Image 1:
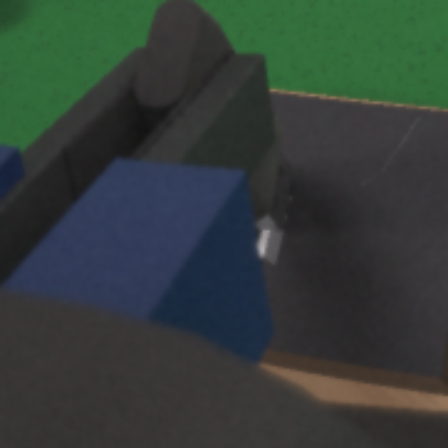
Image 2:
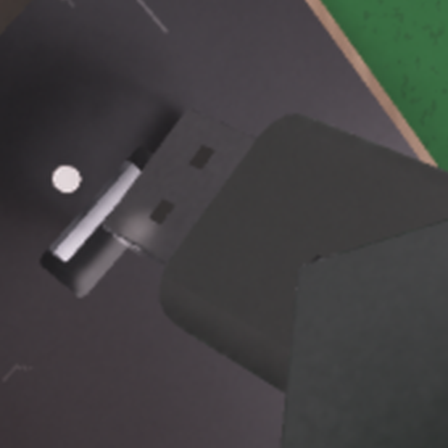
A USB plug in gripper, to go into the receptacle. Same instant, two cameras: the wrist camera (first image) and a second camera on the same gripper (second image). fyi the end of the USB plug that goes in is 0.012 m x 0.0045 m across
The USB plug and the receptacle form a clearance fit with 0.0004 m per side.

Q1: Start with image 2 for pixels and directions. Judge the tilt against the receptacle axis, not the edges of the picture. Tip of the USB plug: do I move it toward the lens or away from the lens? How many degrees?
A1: Away from the lens, 2°

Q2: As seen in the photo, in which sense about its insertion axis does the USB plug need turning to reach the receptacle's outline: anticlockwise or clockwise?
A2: clockwise

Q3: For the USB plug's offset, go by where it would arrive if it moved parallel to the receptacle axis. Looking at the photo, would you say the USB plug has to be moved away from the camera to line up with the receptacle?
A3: No

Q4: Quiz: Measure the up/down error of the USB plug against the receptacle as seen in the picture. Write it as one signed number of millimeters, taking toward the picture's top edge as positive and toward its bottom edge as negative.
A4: +4.9 mm

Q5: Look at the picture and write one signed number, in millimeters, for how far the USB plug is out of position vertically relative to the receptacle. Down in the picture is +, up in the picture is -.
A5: -4.9 mm

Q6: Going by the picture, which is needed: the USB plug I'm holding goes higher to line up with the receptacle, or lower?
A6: lower
